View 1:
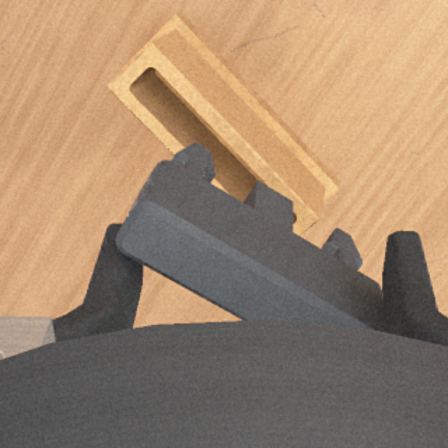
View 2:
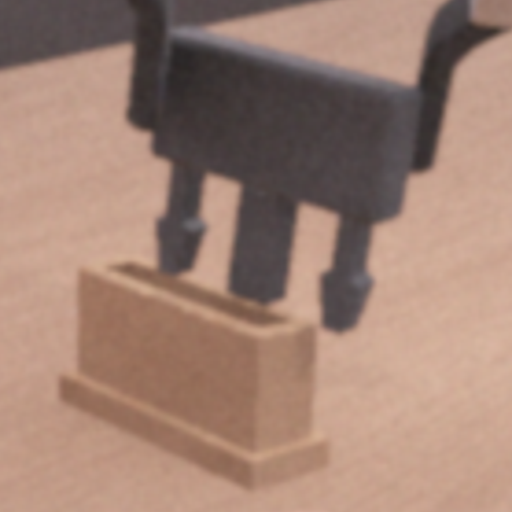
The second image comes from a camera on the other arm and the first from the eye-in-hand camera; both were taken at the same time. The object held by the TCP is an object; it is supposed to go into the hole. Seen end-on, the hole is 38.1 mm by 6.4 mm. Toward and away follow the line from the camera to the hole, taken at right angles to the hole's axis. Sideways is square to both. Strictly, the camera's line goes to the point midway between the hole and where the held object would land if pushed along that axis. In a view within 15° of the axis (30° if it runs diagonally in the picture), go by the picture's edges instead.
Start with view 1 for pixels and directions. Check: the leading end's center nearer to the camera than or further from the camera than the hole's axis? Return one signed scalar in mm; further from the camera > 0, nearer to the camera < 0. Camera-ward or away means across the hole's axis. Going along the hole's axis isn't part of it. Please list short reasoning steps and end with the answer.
View 1: leading end at (267, 202), hole at (214, 154)
View 2: leading end at (255, 298), hole at (192, 292)
Let g be the gap along the axis, d the offset away from view 1's camera, and s the offset to the right in view 1
s ≈ 12.2 mm
In view 1 it looks 1.8 mm out along the axis: 0.34 g + 0.93 d - 0.12 s = 1.8
In view 2 it looks -0.5 mm out along the axis: 0.95 g - 0.27 d - 0.14 s = -0.5
Solving: g = 2.1 mm, d = 2.8 mm
Answer: 2.8

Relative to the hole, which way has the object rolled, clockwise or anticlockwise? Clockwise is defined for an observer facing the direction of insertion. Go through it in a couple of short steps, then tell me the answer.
Across its leading end, its midline runs from (186, 153) to (344, 248)
Matched to the hole, that would run from (200, 136) to (330, 263)
So it's rolled about 14° anticlockwise
Answer: Anticlockwise

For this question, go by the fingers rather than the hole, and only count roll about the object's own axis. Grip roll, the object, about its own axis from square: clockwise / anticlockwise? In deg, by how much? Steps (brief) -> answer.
Across its leading end, its midline runs from (186, 153) to (344, 248)
Square in the fingers, that would run from (173, 198) to (360, 205)
So it's rolled about 31° clockwise
Answer: Clockwise, 31 degrees
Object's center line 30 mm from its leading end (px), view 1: (261, 278)
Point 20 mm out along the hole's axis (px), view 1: (190, 190)
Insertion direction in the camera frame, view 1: [0.07, -0.31, 0.95]
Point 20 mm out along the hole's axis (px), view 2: (196, 166)
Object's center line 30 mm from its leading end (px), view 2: (283, 102)
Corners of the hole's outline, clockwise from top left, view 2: (100, 267), (131, 260), (292, 320), (260, 328)
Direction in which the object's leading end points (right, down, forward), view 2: [-0.11, 0.91, 0.39]
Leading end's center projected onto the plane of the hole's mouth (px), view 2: (254, 311)
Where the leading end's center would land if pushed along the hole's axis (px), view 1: (268, 198)
